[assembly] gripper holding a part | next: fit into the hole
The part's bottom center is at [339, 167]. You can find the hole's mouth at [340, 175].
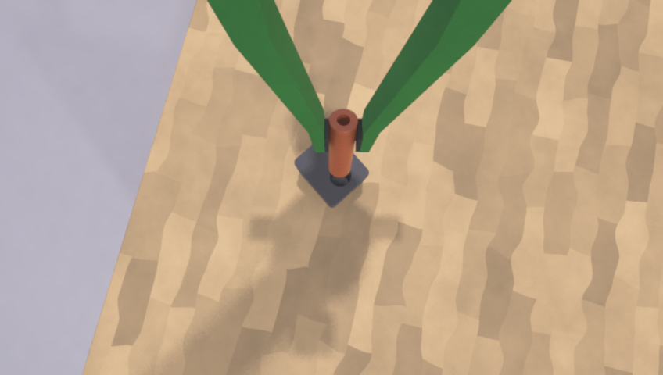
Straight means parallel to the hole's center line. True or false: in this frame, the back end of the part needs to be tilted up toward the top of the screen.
False
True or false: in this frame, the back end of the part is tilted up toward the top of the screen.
True
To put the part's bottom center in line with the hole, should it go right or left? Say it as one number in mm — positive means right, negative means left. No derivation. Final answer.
1
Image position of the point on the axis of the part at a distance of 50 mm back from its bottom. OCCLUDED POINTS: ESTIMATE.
[343, 122]
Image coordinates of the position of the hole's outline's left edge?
[329, 175]
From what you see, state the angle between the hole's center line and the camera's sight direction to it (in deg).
9°
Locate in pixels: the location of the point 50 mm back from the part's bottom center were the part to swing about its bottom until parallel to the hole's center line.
[342, 149]
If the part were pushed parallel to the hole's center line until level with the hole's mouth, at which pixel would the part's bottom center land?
[338, 174]
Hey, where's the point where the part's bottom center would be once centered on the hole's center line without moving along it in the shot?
[341, 168]
